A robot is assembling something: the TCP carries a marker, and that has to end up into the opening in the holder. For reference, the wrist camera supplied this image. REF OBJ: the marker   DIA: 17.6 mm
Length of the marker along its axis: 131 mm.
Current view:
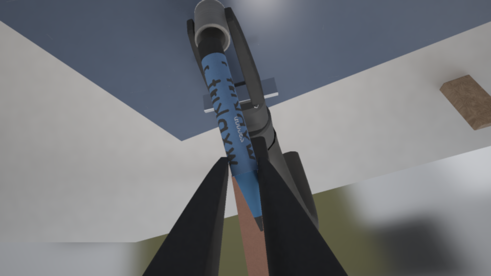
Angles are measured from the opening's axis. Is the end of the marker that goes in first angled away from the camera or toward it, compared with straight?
toward

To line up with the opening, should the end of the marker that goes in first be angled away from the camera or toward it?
away

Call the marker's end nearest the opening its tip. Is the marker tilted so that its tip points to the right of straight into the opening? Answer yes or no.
no

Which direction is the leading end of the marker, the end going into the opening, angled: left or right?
left

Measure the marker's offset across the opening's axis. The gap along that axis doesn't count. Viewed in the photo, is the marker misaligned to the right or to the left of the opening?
Left

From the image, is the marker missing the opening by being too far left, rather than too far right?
Yes

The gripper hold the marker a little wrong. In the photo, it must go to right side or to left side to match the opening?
Right side
